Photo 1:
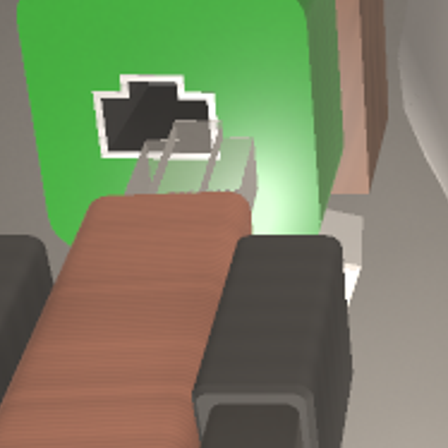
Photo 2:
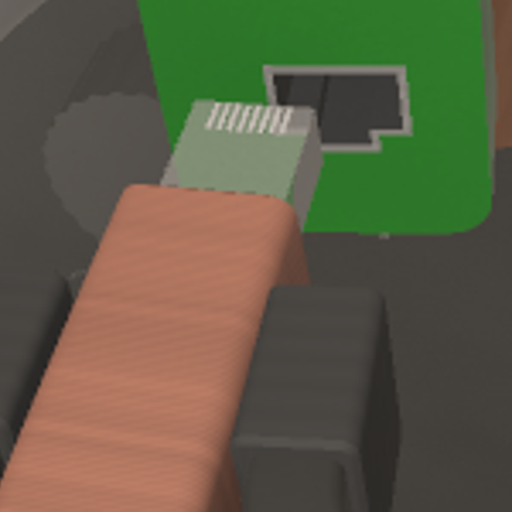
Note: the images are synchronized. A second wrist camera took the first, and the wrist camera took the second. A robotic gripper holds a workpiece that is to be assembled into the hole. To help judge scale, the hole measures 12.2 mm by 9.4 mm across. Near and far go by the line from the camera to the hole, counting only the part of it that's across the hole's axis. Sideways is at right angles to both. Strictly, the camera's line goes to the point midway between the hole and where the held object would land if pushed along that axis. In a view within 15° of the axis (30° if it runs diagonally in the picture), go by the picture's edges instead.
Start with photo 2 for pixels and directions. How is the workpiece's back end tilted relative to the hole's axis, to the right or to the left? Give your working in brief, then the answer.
Tip at (260,129)
30 mm back along its center line: (172,375)
If it were straight, that would be at (205,378)
The difference has a component of 32.4 px to the left
At about 12.6 px/mm, that's 32.4 / 12.6 = 2.6 mm
Its back end leans asin(2.6 / 30) = 5° that way, so its tip points to the right
Final answer: Left
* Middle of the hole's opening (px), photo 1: (157,125)
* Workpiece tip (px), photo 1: (203,162)
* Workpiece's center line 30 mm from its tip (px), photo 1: (140,358)
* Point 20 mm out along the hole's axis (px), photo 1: (95,235)
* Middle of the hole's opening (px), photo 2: (338,101)
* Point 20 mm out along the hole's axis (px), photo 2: (312,250)
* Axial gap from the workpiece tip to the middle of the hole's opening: 5.5 mm
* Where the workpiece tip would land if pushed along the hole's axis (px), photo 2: (269,91)
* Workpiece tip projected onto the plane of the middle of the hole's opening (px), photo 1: (216,135)

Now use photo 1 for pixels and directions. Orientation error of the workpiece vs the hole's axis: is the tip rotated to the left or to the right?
Left
